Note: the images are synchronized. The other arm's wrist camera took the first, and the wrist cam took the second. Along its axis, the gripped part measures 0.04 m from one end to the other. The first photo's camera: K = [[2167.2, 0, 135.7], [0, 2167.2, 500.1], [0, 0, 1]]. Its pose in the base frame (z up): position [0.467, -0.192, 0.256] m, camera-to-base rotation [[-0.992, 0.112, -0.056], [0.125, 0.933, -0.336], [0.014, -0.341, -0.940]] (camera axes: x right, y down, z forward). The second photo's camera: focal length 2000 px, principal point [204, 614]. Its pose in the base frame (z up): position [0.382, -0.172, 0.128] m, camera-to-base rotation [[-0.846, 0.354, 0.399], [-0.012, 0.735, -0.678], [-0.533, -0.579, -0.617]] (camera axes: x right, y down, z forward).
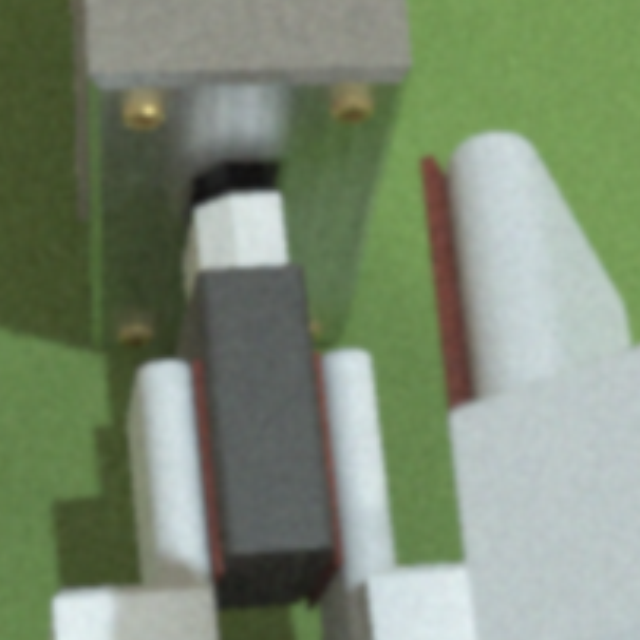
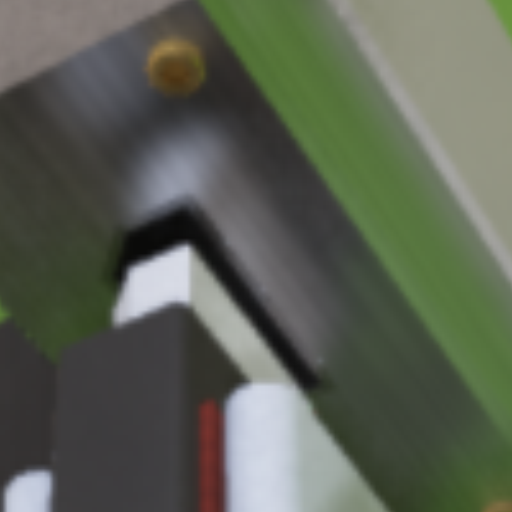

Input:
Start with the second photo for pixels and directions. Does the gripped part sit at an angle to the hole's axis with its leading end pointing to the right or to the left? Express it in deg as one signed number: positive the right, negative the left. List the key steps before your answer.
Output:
Leading end at [207, 346]
10 mm back along its center line: [207, 436]
If it were straight, that would be at [196, 432]
The difference has a component of 11.4 px to the right
At about 12.57 px/mm, that's 11.4 / 12.57 = 0.9 mm
Its rear end leans asin(0.9 / 10) = 5° that way, so its leading end points to the left
Final answer: -5
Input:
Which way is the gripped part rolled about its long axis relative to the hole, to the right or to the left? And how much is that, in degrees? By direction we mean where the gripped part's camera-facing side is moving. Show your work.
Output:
Across its leading end, its midline runs from [162, 365] to [253, 327]
Matched to the hole, that would run from [163, 367] to [252, 326]
So it's rolled about 3° to the right
Final answer: Right, 3 degrees
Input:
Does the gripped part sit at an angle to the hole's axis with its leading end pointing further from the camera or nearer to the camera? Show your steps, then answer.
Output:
If it were straight, the gripped part would be seen about 43° from end-on
It's seen about 45° from end-on
Its rear end leans 45 - 43 = 2° further from the camera, so its leading end points nearer to the camera
Final answer: Nearer
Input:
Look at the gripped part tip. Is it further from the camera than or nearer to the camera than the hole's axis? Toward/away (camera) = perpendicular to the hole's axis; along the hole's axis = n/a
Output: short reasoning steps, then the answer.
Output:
The second photo: leading end at [207, 346], hole at [209, 318]
The first photo: leading end at [227, 232], hole at [231, 209]
Let g be the gap along the axis, d the offset away from the second photo's camera, and s the offset to the right in the second photo
s ≈ 0.1 mm
In the second photo it looks 2.3 mm out along the axis: 0.67 g + 0.74 d = 2.3
In the first photo it looks -0.5 mm across the axis (right is positive): -0.67 d + 0.74 s = -0.5
Solving: g = 2.5 mm, d = 0.9 mm
Final answer: Further
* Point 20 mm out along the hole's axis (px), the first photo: [240, 374]
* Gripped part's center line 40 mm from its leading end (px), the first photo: [264, 580]
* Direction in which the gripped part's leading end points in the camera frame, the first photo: [-0.09, -0.96, 0.26]
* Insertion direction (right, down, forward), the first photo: [-0.04, -0.94, 0.34]
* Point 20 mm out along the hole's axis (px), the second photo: [187, 492]
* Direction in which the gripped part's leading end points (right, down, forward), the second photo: [0.00, -0.79, 0.61]
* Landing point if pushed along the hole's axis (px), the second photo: [210, 326]
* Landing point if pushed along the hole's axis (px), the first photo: [226, 212]
